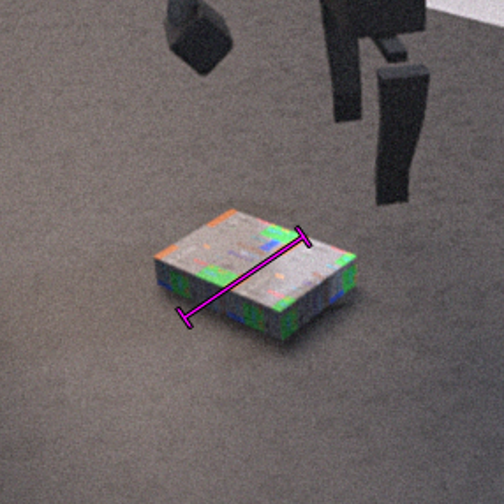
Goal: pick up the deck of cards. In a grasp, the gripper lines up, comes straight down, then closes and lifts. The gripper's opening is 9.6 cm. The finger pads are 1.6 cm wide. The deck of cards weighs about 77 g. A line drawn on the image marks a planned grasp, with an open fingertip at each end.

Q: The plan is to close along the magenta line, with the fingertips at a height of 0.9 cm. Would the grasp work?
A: Yes.
